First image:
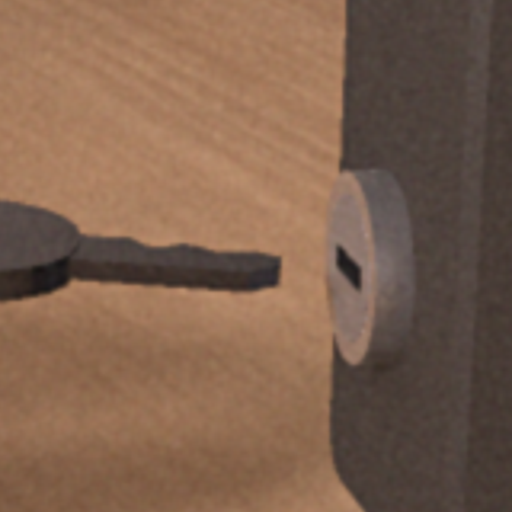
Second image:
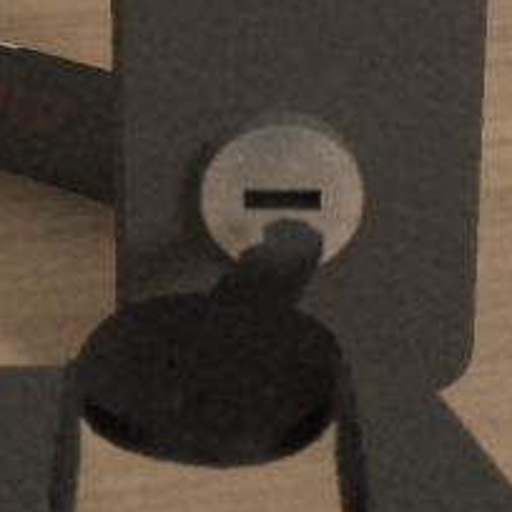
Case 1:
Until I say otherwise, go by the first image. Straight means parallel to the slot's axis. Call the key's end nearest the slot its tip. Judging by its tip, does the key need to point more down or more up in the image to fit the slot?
up
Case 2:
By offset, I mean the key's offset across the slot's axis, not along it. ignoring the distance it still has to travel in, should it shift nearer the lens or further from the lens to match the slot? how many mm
further from the lens, 1 mm
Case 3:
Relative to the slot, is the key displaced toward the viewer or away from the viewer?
Toward the viewer
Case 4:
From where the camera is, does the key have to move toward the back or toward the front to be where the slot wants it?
back
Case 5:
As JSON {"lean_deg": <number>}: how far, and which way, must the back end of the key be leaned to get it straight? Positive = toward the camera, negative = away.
{"lean_deg": 16}
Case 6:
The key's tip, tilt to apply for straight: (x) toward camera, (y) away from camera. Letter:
y
